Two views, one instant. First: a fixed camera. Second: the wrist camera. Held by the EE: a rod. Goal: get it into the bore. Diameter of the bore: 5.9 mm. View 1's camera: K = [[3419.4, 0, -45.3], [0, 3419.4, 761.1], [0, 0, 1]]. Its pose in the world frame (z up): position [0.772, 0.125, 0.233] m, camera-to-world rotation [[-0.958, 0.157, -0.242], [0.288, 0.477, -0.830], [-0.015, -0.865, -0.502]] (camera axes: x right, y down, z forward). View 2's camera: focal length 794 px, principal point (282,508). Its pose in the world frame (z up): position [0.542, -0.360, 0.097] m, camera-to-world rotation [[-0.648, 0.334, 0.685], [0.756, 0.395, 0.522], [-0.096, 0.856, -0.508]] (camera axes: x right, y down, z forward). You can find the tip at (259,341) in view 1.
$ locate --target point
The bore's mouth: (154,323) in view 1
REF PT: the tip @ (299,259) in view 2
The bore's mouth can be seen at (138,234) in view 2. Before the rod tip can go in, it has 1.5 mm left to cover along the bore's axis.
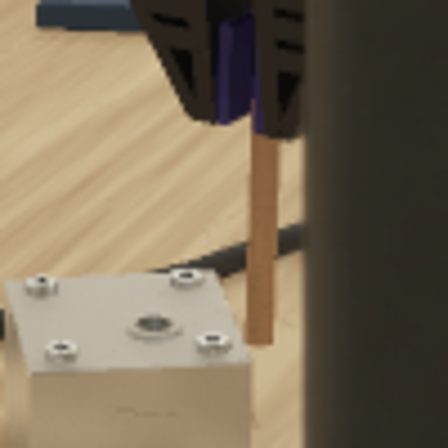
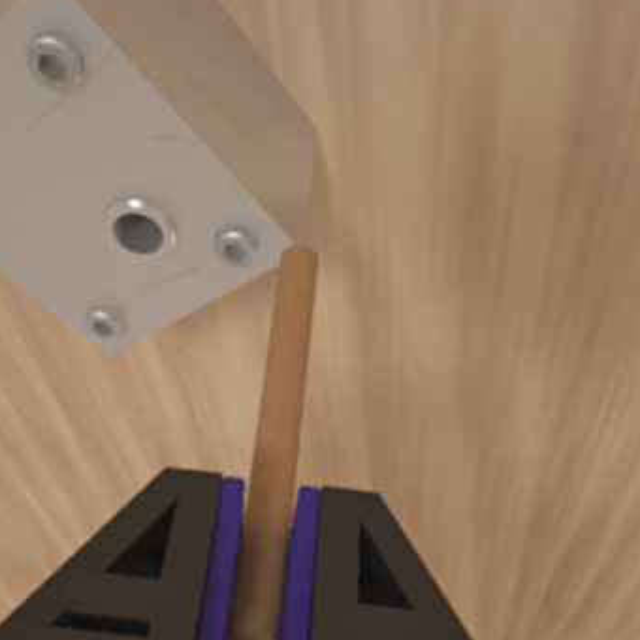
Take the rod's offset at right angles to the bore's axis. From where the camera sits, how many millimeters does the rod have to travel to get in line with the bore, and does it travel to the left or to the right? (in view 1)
16.1 mm, to the left

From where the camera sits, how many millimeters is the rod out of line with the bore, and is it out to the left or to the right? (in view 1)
16.1 mm, to the right

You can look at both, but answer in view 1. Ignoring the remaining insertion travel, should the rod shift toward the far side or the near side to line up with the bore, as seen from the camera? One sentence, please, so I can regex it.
It should shift toward the far side.

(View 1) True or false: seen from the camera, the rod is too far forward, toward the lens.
True

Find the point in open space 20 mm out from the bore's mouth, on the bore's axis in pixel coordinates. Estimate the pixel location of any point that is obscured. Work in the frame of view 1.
(156,201)

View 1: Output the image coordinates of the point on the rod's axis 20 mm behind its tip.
(263,216)

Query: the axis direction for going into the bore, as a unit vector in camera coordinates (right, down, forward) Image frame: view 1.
[0.01, 0.86, 0.50]

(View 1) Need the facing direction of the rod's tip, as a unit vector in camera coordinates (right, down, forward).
[0.01, 0.86, 0.50]

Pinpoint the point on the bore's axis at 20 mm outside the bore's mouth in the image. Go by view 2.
(101,367)

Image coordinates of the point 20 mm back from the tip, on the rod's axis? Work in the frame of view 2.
(282,397)

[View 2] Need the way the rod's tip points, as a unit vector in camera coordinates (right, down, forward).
[0.10, -0.86, 0.51]

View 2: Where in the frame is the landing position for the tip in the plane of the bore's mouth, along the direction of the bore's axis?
(300,250)

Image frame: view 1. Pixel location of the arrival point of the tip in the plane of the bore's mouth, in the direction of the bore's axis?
(258,350)
